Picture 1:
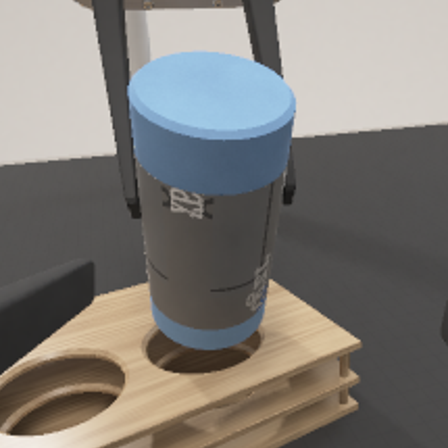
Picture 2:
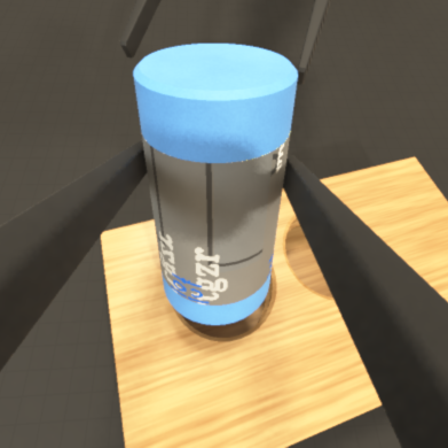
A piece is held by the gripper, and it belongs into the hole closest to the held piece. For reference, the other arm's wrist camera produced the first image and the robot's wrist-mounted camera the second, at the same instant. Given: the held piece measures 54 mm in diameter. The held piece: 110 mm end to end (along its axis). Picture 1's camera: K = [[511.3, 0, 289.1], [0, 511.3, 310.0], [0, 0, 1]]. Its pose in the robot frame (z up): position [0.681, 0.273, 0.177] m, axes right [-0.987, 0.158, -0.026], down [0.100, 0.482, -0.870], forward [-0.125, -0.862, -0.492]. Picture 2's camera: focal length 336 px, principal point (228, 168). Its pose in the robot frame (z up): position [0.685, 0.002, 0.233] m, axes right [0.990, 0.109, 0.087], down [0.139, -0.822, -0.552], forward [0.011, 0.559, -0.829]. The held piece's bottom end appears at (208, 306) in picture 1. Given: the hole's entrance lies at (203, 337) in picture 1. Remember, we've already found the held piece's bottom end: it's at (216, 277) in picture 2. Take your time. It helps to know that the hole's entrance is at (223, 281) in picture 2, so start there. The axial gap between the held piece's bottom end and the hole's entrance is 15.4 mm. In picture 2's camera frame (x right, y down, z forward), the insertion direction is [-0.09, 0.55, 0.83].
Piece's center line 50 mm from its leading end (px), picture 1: (210, 228)
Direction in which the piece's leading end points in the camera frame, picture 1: [-0.14, 0.64, 0.76]
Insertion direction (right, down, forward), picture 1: [0.03, 0.87, 0.49]
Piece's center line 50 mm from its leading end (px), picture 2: (216, 202)
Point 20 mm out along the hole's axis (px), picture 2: (226, 270)
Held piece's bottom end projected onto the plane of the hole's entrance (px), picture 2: (215, 285)
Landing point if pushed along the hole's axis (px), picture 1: (212, 333)

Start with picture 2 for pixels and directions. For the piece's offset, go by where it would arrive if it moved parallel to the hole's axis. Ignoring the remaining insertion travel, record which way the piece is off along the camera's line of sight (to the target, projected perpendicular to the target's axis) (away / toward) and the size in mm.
Toward, 3.4 mm

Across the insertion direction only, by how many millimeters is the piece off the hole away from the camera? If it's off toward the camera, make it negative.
-3.4 mm

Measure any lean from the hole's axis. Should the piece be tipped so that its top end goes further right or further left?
right

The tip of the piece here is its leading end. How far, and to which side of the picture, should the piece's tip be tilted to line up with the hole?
8° to the left

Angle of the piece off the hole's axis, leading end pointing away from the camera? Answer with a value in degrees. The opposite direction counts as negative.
-21

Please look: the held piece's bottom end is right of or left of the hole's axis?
Left

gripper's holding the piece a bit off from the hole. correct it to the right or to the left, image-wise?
to the right
